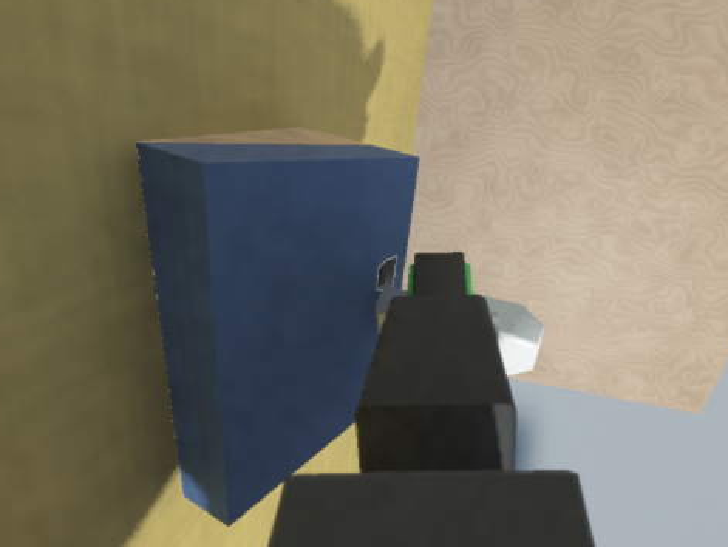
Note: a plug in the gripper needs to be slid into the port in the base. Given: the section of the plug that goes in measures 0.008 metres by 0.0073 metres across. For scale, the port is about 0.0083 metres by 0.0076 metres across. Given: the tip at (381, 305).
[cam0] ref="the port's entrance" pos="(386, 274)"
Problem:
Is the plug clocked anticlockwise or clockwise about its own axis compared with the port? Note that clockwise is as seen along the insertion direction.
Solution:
anticlockwise
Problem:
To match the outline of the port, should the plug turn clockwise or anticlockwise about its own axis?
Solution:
clockwise
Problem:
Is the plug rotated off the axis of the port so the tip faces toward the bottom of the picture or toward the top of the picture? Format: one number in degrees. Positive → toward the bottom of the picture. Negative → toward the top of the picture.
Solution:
6
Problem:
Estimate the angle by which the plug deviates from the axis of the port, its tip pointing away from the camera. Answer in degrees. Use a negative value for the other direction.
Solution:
-6
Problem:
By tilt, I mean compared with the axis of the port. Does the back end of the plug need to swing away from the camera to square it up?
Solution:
No
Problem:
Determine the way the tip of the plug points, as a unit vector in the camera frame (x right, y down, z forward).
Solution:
[-0.94, -0.25, 0.24]
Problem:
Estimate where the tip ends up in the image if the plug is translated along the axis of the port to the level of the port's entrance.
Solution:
(374, 302)
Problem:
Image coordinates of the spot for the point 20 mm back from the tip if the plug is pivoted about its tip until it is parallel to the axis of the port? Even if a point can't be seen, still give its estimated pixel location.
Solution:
(449, 332)
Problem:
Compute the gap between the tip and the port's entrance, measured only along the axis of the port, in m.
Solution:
0.0022
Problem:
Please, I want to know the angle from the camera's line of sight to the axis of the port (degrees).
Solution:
61
